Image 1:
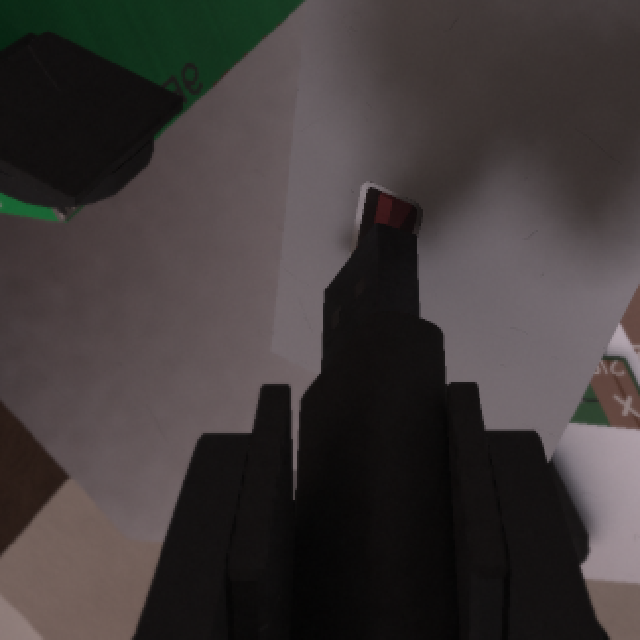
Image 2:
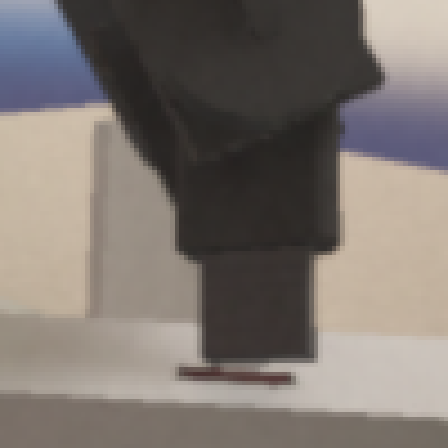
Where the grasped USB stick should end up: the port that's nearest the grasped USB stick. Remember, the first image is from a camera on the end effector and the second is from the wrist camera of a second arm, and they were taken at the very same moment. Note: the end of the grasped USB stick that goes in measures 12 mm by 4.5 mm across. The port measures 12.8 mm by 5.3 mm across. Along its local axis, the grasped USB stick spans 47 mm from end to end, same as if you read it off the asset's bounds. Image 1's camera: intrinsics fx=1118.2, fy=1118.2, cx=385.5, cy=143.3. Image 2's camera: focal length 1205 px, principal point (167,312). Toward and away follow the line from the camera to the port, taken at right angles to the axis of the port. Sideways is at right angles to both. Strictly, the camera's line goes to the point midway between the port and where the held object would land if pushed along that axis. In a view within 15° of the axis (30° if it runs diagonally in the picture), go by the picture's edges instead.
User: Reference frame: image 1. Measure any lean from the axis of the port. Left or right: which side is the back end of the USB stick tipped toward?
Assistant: Right

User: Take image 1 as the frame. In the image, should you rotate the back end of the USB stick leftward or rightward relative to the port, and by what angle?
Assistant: Leftward, 23.7°

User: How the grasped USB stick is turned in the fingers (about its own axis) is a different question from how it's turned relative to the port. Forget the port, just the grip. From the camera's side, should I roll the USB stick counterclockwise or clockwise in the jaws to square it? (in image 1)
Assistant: counterclockwise

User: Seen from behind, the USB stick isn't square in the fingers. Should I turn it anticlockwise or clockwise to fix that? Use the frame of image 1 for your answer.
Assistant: anticlockwise

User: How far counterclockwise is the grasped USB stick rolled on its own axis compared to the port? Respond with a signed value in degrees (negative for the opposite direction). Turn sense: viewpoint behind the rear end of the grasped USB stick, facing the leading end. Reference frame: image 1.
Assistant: -19.2

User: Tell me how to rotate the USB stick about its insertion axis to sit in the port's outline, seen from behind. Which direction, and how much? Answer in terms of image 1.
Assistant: Counterclockwise, 19.2 degrees

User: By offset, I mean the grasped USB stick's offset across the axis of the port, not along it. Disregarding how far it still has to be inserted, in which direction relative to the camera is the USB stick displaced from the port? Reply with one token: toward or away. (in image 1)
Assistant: away
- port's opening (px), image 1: (384,237)
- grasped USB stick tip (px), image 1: (369,262)
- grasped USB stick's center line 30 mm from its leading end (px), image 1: (369,556)
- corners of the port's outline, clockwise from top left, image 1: (368,184), (419,207), (399,286), (353,265)
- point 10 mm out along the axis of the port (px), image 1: (340,311)
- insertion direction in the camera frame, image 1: [0.41, -0.63, 0.66]
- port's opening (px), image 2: (236,376)
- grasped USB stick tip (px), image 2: (258,361)
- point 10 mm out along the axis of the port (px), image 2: (242,285)
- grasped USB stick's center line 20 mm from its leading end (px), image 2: (257,182)
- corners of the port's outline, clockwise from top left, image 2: (177,366), (293,373), (297,386), (176,379)
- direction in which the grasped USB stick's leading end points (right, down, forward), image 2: [-0.01, 0.98, -0.21]
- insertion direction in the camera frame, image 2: [-0.06, 0.97, 0.22]
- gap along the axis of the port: 1.9 mm
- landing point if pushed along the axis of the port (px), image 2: (256,378)
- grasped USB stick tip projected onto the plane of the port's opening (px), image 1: (377,249)
